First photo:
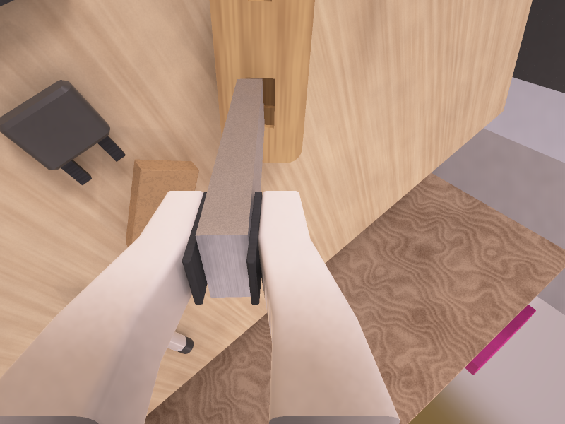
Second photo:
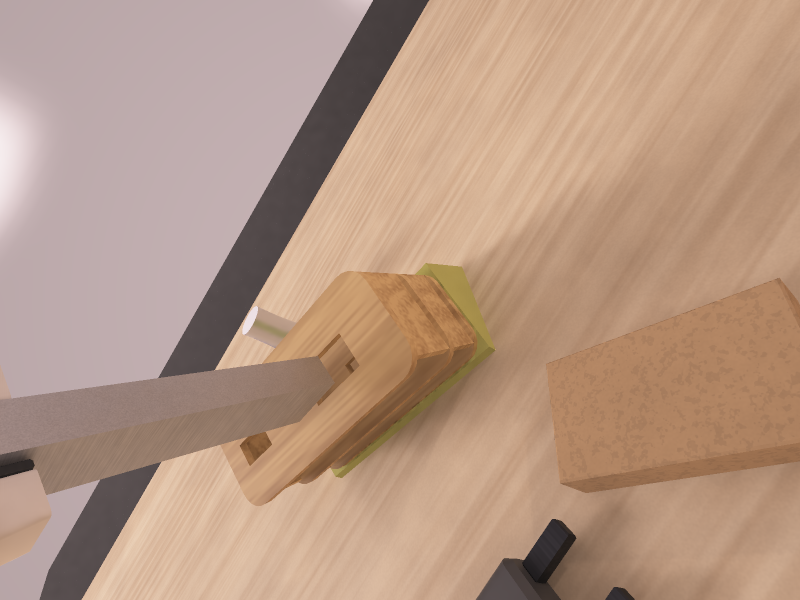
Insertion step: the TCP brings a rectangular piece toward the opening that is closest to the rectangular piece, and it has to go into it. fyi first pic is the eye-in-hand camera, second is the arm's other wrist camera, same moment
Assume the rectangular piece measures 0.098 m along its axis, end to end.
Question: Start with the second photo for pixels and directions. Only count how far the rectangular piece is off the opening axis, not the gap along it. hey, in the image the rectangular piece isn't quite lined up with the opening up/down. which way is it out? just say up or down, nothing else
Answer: down
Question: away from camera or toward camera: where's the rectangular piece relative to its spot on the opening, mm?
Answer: away from camera, 2.0 mm
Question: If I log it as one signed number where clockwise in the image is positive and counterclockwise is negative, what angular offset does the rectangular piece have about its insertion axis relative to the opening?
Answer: -3°
